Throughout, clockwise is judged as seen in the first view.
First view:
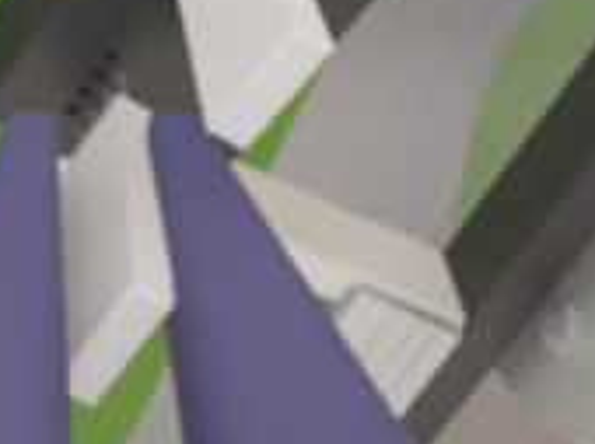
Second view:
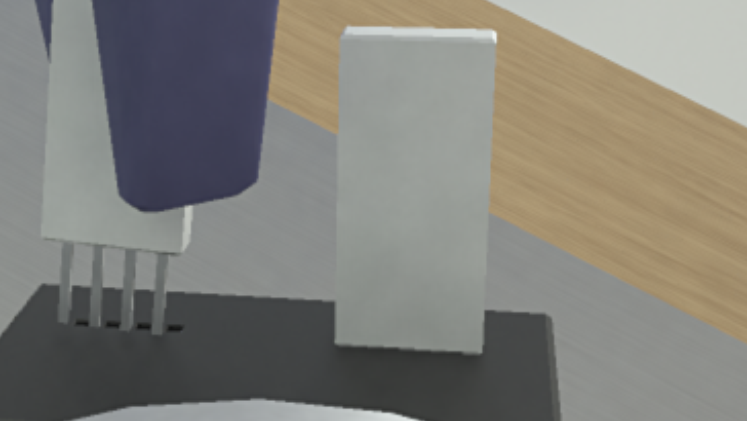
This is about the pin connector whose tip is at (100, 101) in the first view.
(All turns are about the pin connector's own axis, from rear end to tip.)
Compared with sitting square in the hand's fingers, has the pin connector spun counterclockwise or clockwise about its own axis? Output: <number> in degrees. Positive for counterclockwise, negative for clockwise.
-31
